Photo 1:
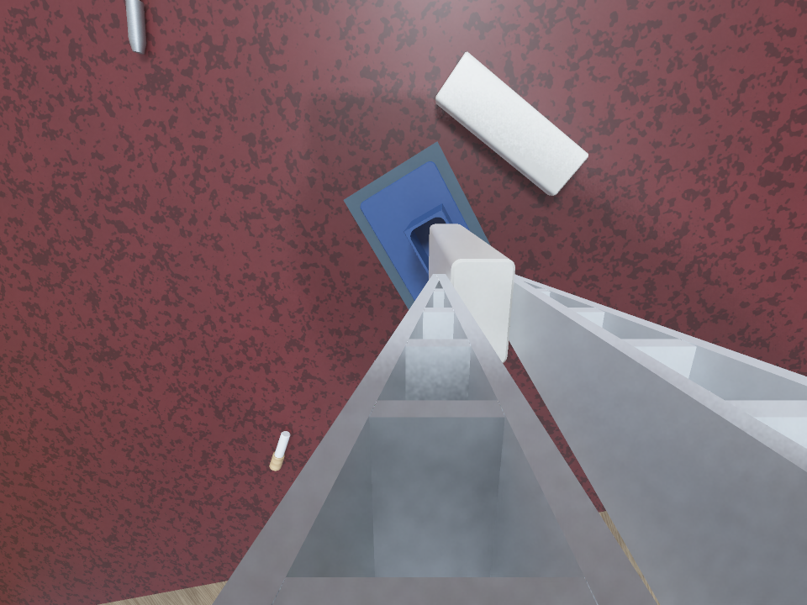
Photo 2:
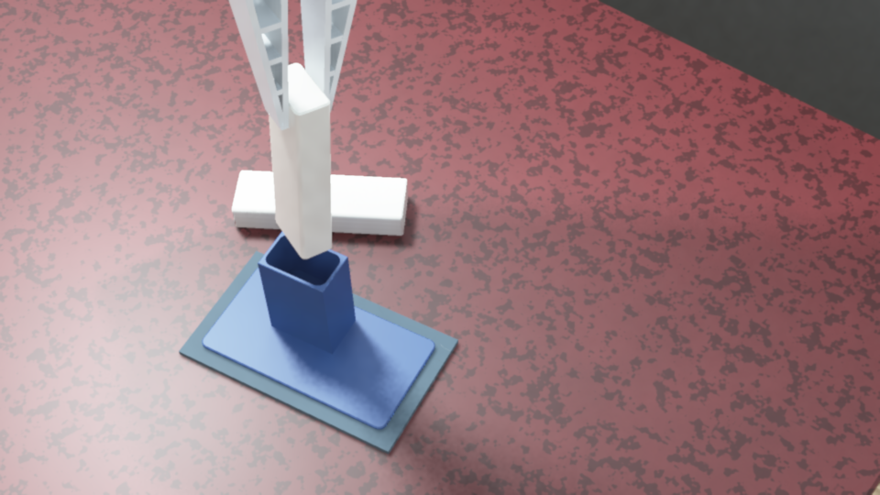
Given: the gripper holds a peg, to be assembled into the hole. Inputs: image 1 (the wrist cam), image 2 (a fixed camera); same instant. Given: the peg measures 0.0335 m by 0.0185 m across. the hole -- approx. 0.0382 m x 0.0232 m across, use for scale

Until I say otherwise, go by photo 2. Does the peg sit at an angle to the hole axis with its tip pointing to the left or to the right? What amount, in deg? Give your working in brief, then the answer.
Tip at [303, 234]
50 mm back along its center line: [301, 169]
If it were straight, that would be at [293, 173]
The difference has a component of 8.1 px to the right
At about 1.99 px/mm, that's 8.1 / 1.99 = 4.1 mm
Its tail end leans asin(4.1 / 50) = 5° that way, so its tip points to the left
Final answer: 5° left
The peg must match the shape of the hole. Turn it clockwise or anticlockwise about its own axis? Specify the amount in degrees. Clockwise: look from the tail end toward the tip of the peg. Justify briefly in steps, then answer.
Across its tip, its midline runs from [289, 240] to [317, 228]
Matched to the hole, that would run from [295, 244] to [312, 224]
So it's rolled about 30° clockwise
Final answer: 30° anticlockwise
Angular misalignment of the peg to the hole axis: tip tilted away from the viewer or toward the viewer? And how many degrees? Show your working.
Tip at [303, 234]
50 mm back along its center line: [301, 169]
If it were straight, that would be at [293, 173]
The difference has a component of 3.7 px away from the viewer
At about 1.5 px/mm, that's 3.7 / 1.5 = 2.5 mm
Its tail end leans asin(2.5 / 50) = 3° that way, so its tip points toward the viewer
Final answer: 3° toward
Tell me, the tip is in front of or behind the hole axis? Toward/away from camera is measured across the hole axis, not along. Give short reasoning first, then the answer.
Tip at [303, 234], hole at [302, 259]
Gap along the axis ≈ 18.4 mm
Pushed straight in, it lands at [307, 254]
Its miss has a component of 4.2 px away from the viewer
Scale that way ≈ 1.46 px/mm
Offset = 4.2 / 1.46 = 2.9 mm
Final answer: behind
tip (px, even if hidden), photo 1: [445, 254]
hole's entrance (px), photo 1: [439, 251]
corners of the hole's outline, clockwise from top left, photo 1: [407, 233], [440, 213], [470, 269], [437, 286]
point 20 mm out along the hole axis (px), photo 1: [438, 257]
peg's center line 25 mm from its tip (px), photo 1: [450, 262]
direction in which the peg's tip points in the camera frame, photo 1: [0.00, -0.30, 0.95]
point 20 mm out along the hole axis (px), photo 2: [299, 237]
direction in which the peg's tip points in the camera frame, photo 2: [-0.06, 0.65, 0.76]
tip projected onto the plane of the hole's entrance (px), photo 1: [445, 248]
